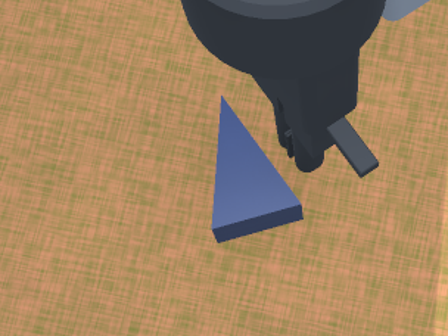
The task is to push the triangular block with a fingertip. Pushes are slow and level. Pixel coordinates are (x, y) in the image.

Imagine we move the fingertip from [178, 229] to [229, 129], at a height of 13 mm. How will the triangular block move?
It slides, and turns clockwise by about 15° (seen from above).
